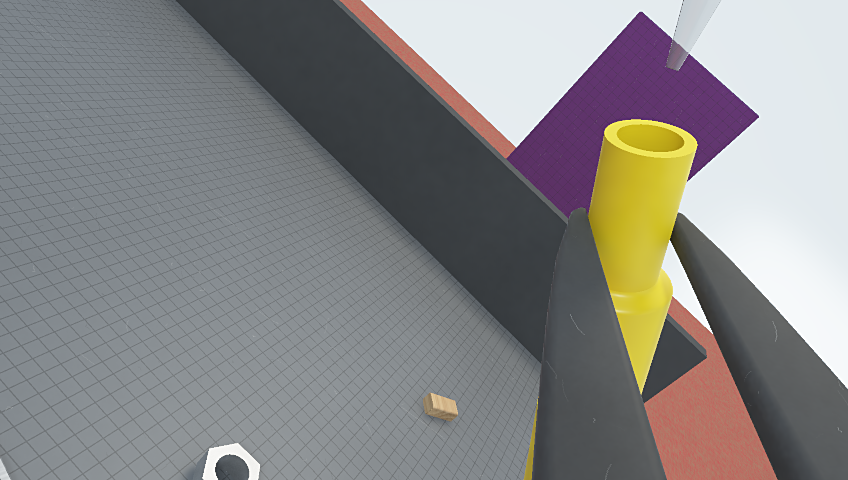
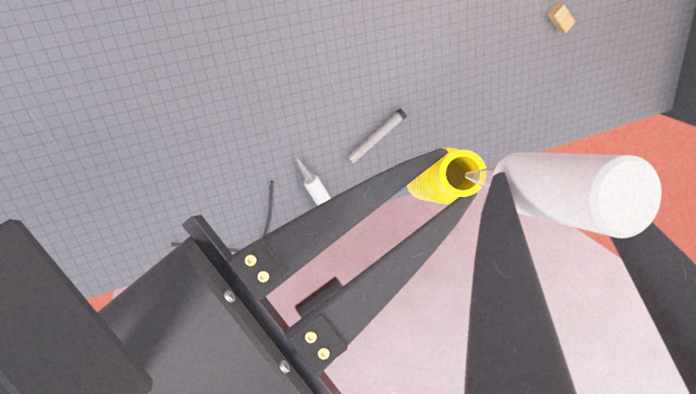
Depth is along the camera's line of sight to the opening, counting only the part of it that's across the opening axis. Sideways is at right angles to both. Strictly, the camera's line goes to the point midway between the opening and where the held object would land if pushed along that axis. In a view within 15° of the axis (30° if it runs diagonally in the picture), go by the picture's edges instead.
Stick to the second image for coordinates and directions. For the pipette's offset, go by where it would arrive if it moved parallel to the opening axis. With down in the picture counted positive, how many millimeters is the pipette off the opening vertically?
1 mm

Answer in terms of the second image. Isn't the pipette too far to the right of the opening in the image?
No

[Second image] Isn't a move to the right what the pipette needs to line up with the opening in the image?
Yes

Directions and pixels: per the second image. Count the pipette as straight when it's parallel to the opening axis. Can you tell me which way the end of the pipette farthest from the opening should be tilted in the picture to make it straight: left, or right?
Left

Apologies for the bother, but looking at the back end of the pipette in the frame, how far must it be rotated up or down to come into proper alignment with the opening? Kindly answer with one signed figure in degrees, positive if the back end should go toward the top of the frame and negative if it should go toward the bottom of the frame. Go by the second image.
+5°

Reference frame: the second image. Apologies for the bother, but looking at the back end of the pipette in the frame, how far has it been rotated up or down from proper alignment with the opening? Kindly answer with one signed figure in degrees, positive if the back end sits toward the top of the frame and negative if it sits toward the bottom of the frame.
-5°
